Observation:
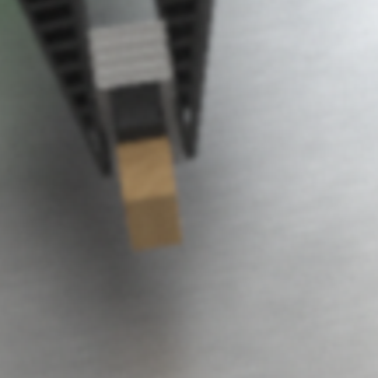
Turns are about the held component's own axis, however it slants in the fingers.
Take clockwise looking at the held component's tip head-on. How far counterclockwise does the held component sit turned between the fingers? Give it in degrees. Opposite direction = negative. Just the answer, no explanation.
-6

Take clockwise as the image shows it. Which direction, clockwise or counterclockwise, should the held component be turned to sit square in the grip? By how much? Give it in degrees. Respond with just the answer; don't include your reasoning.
Counterclockwise, 6°
